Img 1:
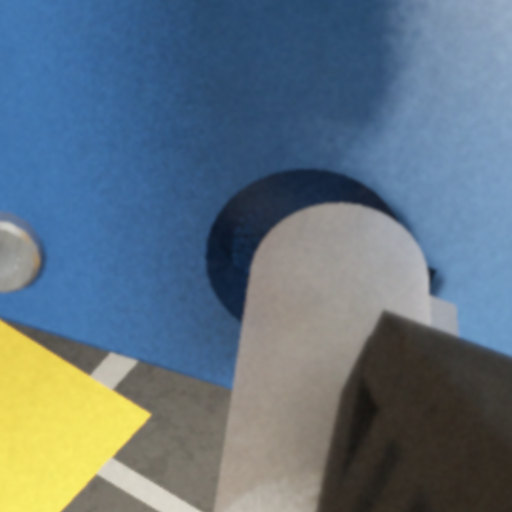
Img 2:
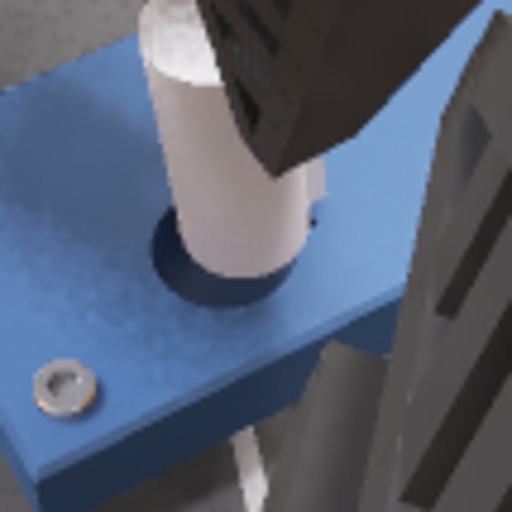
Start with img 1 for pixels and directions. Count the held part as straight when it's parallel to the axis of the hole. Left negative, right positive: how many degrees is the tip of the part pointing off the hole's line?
3°

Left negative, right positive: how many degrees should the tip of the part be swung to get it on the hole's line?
-3°

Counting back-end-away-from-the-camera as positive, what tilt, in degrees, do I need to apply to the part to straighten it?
2 degrees

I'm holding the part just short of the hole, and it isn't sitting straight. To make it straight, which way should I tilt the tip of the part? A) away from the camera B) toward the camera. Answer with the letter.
B

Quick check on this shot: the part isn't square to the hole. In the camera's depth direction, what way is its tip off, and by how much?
Away from the camera, 2°

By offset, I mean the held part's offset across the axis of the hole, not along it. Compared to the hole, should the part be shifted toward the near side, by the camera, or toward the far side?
Toward the near side, 0.8 mm.

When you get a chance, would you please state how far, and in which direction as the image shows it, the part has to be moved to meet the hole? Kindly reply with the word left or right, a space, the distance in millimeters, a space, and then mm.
left 2.0 mm

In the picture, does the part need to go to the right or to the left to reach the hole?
It needs to go to the left.
